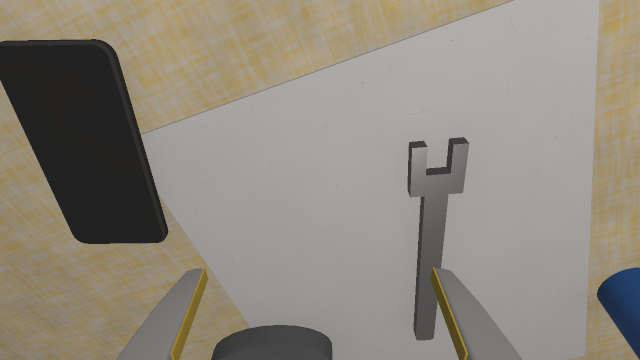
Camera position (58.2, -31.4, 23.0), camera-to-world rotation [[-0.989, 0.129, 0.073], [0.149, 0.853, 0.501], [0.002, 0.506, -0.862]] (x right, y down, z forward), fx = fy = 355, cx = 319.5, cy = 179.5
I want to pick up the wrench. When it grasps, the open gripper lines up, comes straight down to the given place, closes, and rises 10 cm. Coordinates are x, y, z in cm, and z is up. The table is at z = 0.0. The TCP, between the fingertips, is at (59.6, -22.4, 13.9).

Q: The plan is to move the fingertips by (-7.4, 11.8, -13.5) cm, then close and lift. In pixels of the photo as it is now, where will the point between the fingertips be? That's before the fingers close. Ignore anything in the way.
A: (428, 246)

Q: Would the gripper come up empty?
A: No.

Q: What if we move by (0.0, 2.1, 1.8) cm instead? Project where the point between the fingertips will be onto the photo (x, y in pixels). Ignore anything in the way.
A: (328, 358)

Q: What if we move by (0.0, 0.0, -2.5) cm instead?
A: (319, 229)

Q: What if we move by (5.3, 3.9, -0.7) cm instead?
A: (211, 339)

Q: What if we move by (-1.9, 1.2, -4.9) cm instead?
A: (362, 212)

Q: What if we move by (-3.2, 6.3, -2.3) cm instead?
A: (403, 324)

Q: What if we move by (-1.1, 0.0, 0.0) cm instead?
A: (351, 269)

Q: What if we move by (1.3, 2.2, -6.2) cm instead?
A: (301, 220)

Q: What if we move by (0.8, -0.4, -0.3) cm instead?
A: (295, 262)
